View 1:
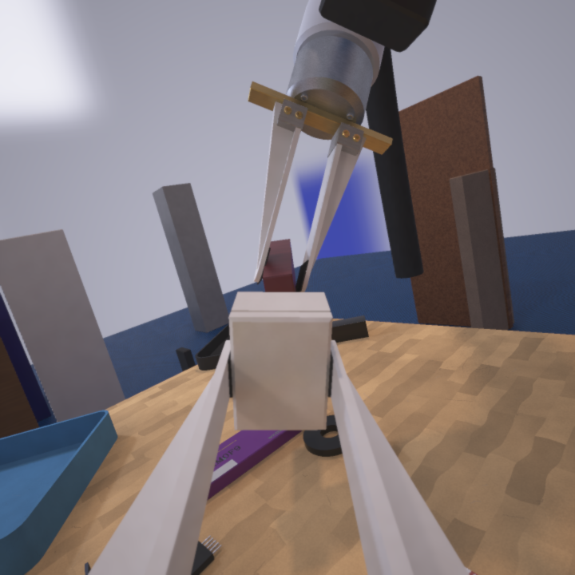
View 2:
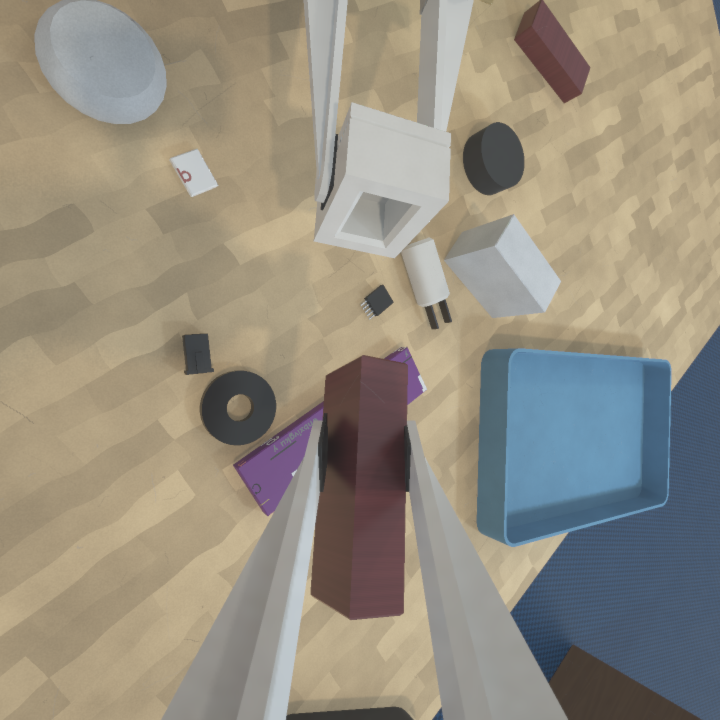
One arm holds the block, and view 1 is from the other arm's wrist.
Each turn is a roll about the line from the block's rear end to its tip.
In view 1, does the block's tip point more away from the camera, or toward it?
Toward
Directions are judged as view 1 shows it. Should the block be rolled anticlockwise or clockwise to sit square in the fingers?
Clockwise
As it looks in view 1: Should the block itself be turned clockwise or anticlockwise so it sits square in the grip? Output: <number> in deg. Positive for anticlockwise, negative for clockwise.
-27
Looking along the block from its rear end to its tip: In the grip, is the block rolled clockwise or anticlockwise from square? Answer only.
Clockwise
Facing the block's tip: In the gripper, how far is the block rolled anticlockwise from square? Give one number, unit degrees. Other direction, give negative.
27
